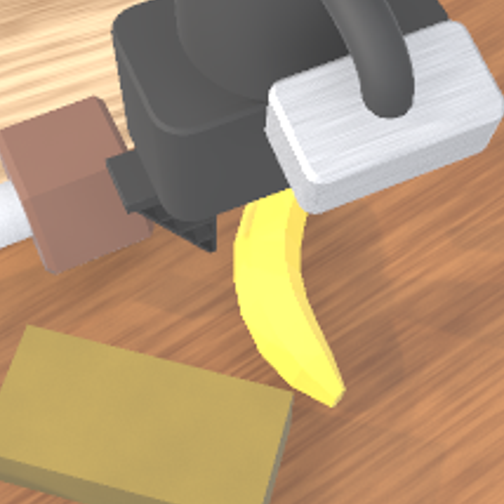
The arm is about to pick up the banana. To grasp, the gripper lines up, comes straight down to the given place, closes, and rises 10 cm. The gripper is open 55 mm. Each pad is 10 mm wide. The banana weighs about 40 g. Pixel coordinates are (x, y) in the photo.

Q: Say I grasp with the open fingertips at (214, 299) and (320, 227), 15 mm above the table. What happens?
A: It slips out of the fingers as they lift.
